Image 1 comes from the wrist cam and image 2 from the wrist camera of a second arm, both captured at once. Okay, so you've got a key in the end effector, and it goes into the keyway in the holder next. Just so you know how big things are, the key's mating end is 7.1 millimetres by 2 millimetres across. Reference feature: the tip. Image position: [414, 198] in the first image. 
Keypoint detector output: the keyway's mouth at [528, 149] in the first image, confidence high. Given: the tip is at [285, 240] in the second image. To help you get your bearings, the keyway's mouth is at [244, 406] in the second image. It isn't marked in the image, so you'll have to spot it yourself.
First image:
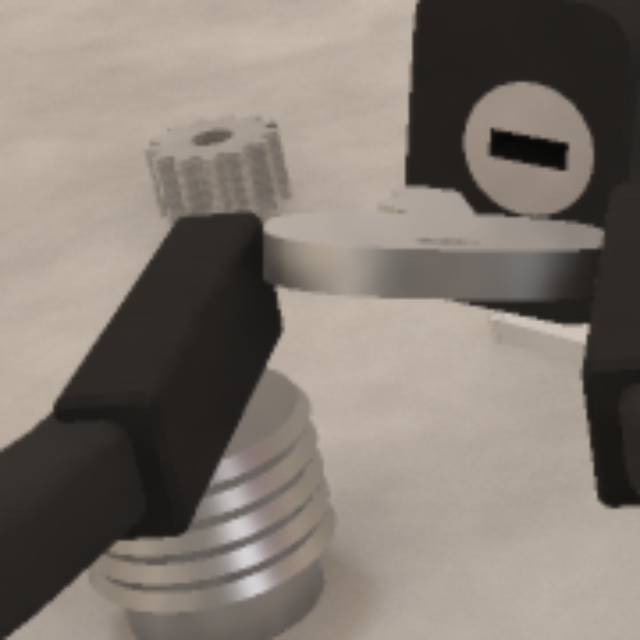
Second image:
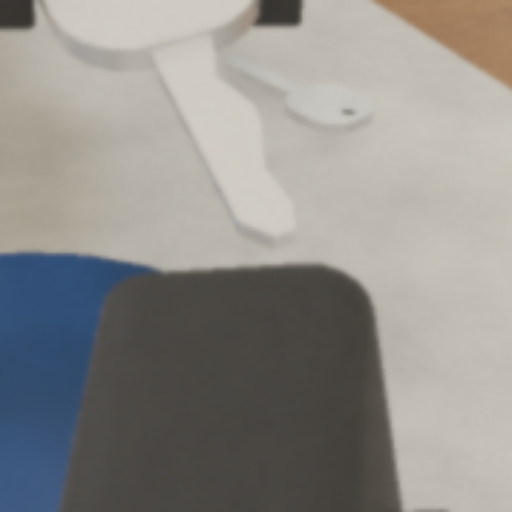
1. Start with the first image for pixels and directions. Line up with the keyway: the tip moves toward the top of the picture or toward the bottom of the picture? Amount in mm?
down, 1.1 mm
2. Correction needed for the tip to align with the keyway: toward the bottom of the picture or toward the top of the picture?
down
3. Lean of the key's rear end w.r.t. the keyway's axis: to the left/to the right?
right
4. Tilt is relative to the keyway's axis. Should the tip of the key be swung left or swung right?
It should be swung right.
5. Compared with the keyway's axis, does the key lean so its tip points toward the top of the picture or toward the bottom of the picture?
down
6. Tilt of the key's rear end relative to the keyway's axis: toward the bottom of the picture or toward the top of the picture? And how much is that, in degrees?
up, 10°
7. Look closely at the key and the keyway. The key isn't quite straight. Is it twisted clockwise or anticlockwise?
anticlockwise
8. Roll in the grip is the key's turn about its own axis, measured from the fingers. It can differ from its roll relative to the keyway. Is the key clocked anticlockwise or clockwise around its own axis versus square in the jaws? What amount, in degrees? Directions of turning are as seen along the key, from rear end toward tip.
clockwise, 7°
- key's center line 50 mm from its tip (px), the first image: [449, 274]
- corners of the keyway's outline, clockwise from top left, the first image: [491, 128], [568, 143], [566, 171], [488, 156]
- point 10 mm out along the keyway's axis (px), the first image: [490, 176]
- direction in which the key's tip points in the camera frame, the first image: [-0.20, -0.19, 0.96]
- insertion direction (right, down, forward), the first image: [0.25, -0.36, 0.90]
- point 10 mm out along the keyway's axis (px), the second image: [253, 331]
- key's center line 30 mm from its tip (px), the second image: [174, 34]
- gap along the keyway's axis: 22.2 mm
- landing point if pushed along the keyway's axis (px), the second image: [268, 397]
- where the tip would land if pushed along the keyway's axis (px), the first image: [507, 136]
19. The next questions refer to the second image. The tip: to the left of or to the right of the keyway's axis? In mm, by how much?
right, 2.0 mm
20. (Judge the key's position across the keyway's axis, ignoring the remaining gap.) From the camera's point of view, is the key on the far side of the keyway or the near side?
The near side
